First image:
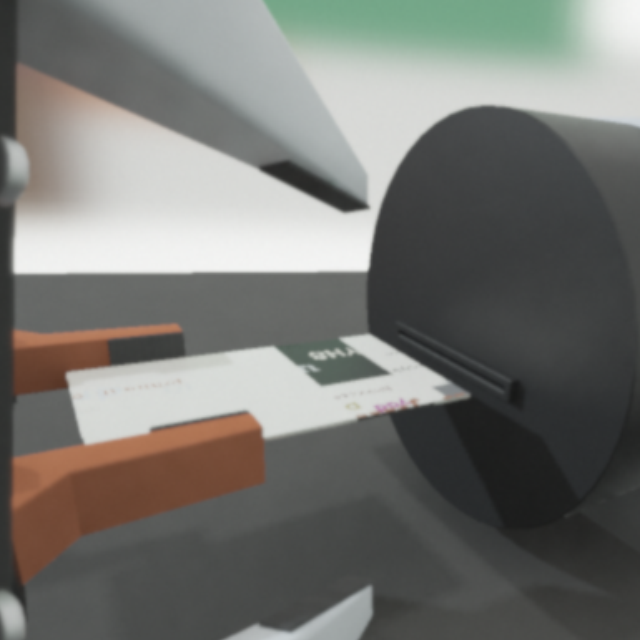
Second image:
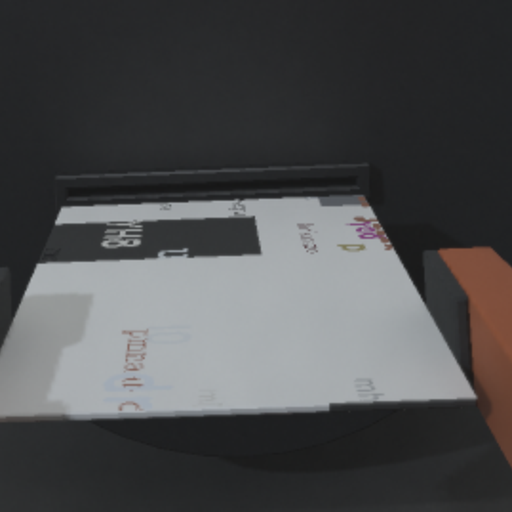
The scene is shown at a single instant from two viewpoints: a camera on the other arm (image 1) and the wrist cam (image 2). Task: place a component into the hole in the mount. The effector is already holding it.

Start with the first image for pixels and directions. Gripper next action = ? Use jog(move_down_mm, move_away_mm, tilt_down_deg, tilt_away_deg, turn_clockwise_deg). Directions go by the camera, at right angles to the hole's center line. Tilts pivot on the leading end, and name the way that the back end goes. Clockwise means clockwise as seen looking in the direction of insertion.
jog(0.1, -0.1, 0, 0, 0)
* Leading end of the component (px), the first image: (414, 362)
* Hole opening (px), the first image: (444, 357)
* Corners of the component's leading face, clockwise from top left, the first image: (372, 335), (467, 391), (466, 395), (372, 338)
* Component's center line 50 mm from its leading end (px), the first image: (245, 389)
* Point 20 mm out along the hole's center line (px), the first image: (388, 366)
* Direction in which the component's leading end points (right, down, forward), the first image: [0.82, -0.15, 0.55]
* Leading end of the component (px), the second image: (212, 203)
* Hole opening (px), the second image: (212, 188)
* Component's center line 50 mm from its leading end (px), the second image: (217, 297)
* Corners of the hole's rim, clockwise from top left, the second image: (73, 190), (351, 179), (352, 186), (73, 197)
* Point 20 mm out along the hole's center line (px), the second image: (213, 217)
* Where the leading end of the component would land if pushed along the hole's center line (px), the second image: (211, 188)
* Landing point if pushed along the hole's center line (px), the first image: (444, 357)
